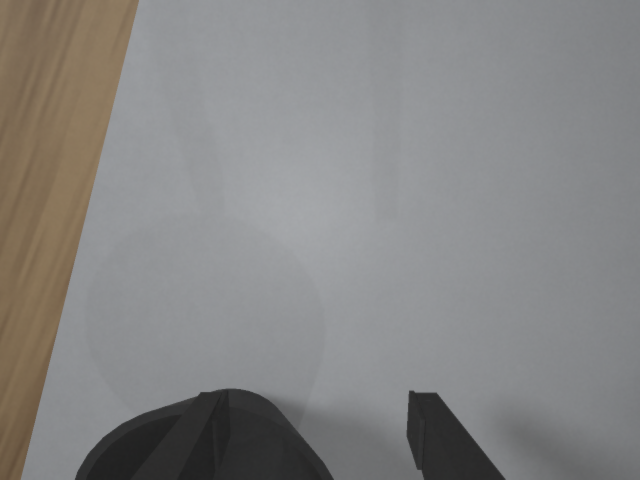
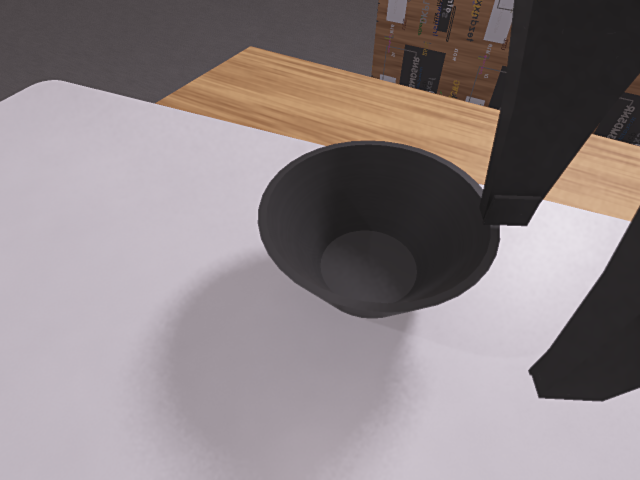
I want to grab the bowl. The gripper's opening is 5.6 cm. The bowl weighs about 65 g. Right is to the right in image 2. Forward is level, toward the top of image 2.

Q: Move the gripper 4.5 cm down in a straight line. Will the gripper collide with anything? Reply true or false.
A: true
